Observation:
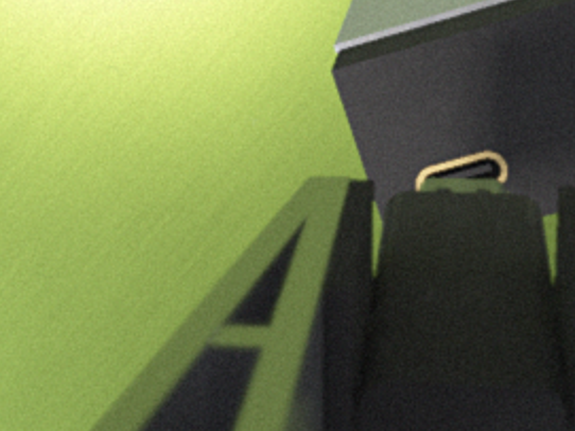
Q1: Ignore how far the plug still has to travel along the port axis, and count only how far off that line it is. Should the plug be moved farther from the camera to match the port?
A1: Yes
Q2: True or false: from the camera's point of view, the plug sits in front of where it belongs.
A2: True
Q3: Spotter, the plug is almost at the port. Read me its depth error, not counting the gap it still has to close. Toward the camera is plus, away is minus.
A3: +5.6 mm
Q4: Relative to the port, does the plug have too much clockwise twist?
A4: Yes.
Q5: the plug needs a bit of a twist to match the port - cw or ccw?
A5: ccw
